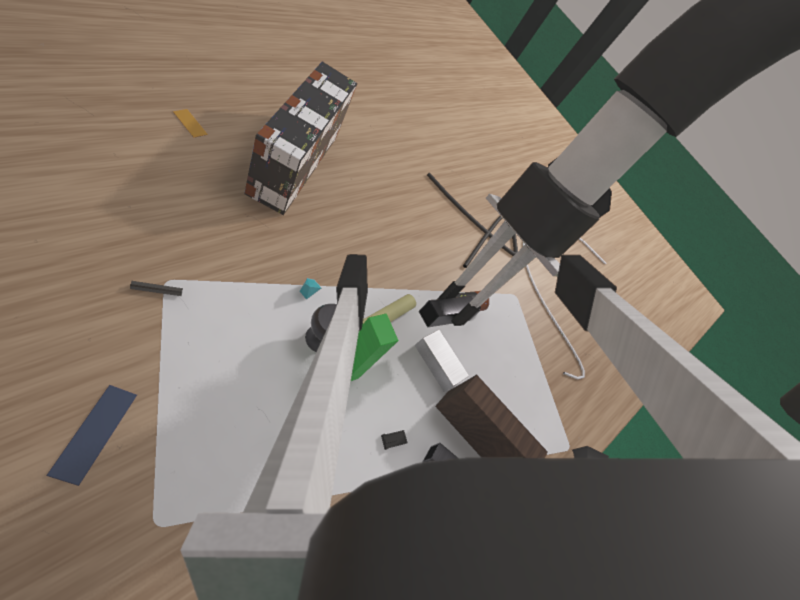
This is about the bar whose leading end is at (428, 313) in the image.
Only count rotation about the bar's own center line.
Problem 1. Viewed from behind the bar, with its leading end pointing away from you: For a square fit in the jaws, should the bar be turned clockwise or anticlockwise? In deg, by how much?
4° clockwise
